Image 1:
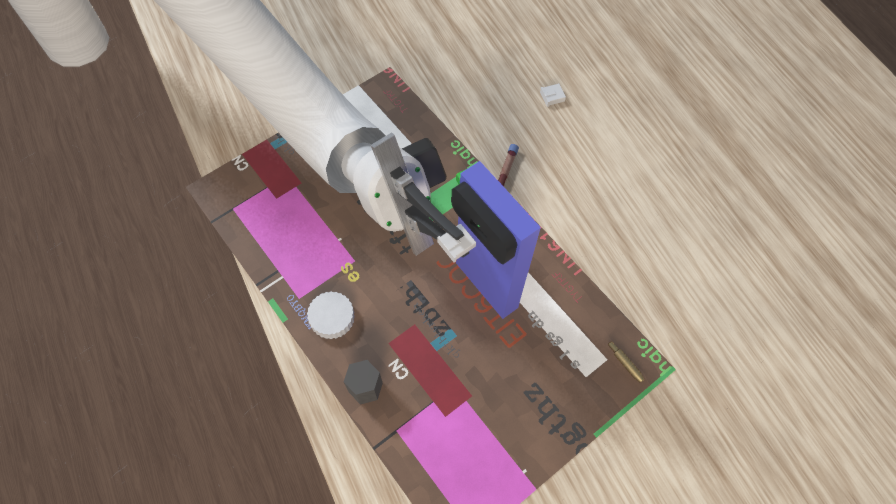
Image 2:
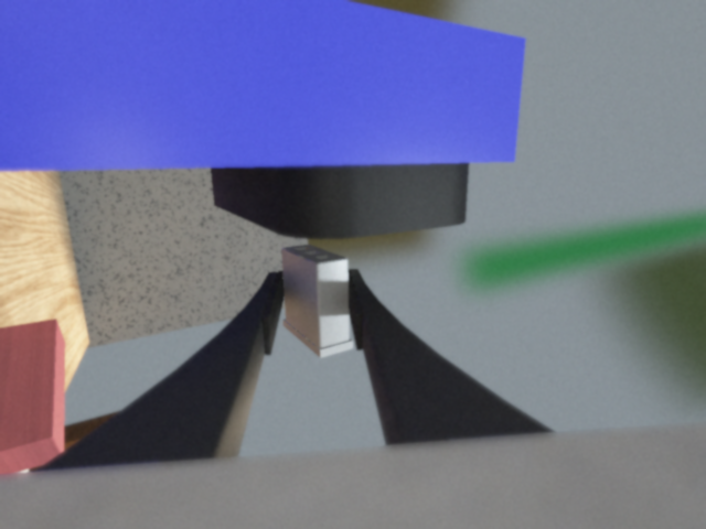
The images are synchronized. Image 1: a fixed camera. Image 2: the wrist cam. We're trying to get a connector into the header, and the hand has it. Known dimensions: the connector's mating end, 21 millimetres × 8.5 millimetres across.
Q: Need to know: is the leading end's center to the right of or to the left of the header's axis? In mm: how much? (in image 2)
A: 3.0 mm right
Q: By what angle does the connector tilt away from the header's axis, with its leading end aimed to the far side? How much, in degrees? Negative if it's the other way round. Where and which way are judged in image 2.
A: 1
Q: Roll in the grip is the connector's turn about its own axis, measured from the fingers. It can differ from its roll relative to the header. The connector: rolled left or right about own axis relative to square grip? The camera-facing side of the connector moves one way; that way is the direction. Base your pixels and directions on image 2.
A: right
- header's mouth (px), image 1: (478, 230)
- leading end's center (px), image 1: (468, 235)
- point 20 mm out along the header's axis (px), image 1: (458, 243)
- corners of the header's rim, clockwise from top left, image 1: (470, 218), (486, 236), (486, 241), (470, 223)
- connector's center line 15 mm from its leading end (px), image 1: (453, 244)
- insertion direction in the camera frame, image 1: [0.80, -0.54, 0.27]
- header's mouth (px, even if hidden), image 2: (298, 211)
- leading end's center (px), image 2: (312, 252)
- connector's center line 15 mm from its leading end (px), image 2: (314, 309)
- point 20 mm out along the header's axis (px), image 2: (302, 291)
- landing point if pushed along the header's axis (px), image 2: (310, 210)
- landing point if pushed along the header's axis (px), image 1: (478, 228)
